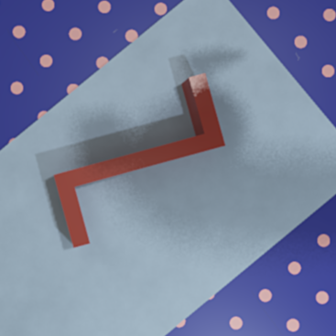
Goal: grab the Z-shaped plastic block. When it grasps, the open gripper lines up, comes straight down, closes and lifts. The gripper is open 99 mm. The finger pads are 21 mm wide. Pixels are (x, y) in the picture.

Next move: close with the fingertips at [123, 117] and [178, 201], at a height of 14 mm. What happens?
It's held firmly, and lifts cleanly.
